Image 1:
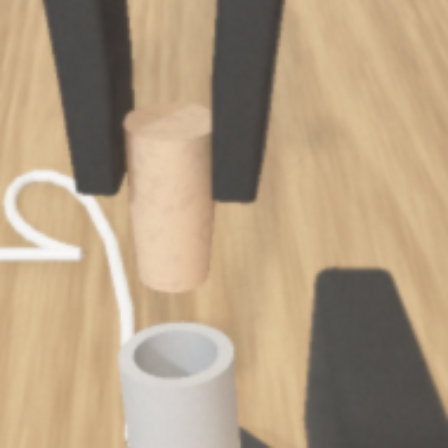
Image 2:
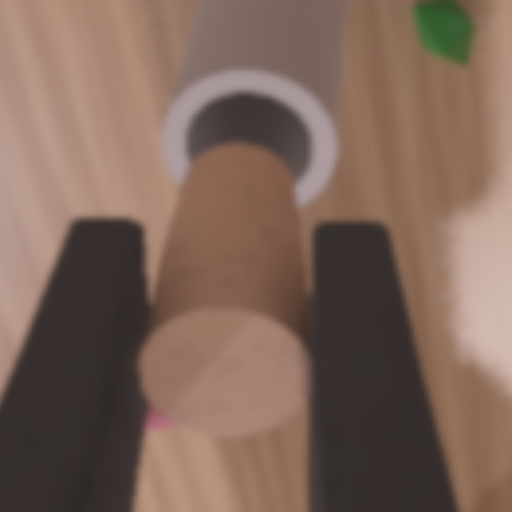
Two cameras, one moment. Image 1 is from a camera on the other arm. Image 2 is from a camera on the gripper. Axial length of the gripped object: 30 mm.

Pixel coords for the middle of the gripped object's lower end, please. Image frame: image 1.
[173, 273]
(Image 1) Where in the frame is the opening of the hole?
[175, 353]
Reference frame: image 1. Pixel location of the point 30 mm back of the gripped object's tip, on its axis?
[170, 121]
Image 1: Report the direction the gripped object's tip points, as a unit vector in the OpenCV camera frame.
[0.05, 0.90, 0.44]
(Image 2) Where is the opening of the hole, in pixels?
[248, 146]
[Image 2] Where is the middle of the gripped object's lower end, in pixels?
[238, 191]
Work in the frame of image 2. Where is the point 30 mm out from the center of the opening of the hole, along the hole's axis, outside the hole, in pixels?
[221, 305]
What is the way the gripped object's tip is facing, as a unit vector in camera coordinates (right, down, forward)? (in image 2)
[0.07, -0.52, 0.85]
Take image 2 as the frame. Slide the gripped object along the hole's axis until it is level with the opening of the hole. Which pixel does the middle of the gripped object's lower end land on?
[251, 121]
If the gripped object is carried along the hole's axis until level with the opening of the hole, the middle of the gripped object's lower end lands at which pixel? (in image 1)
[180, 342]
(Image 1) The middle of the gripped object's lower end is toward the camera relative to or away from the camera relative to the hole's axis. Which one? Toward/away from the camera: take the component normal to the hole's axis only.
Away
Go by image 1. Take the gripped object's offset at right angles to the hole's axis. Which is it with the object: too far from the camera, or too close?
Too far from the camera, 3.5 mm.
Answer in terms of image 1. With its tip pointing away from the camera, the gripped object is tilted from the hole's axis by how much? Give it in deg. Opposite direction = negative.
0
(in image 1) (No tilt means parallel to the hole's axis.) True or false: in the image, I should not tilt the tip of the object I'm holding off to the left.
True
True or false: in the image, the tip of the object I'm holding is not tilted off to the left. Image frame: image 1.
False
